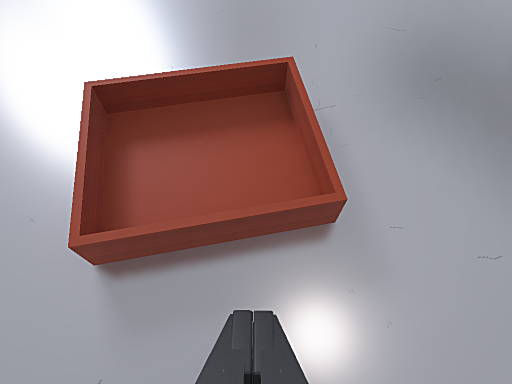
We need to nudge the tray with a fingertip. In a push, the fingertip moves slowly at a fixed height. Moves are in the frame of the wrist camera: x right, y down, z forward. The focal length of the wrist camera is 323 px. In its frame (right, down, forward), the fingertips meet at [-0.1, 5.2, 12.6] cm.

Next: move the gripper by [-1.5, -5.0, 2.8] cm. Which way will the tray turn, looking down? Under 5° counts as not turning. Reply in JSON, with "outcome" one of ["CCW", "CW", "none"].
{"outcome": "none"}
